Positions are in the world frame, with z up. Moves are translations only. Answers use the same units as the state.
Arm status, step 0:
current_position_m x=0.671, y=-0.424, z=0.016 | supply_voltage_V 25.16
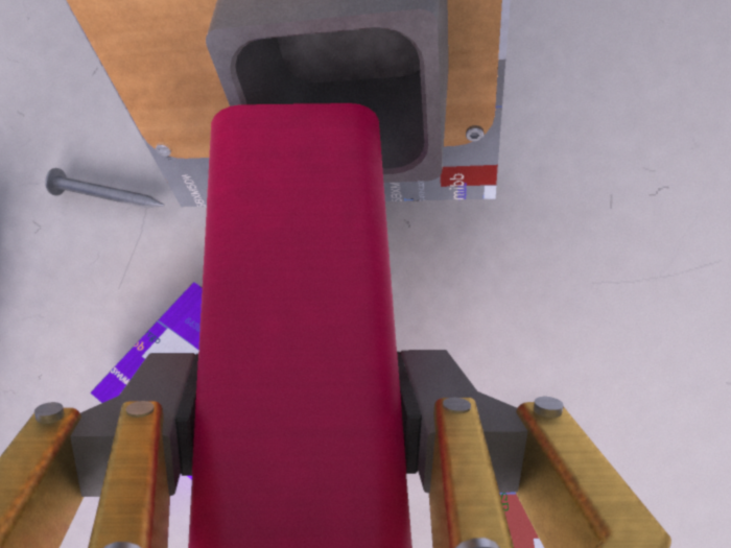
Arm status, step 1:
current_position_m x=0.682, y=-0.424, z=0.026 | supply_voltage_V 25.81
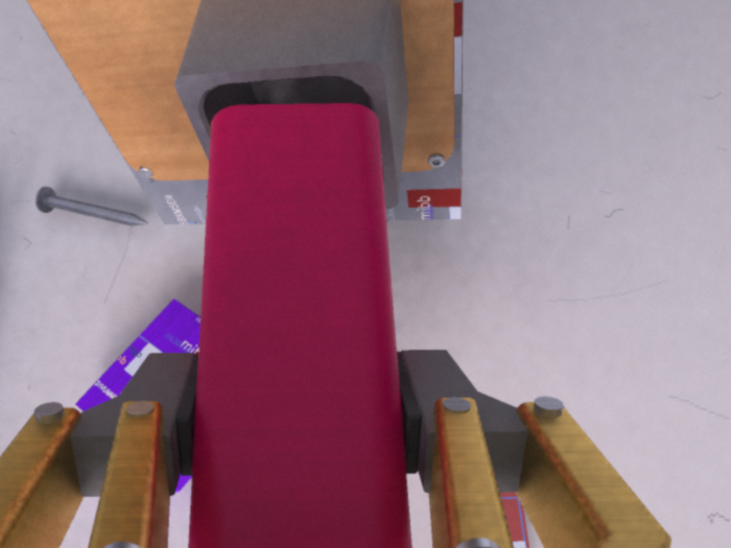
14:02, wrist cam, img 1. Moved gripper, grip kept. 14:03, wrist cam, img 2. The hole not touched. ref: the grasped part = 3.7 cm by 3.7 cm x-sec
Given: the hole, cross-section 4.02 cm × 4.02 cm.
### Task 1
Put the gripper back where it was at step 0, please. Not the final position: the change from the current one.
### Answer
x=-0.011, y=0.000, z=-0.010

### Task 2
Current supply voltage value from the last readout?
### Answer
25.81 V

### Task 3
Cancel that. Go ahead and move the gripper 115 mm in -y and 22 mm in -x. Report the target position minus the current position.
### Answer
x=-0.022, y=-0.115, z=0.000
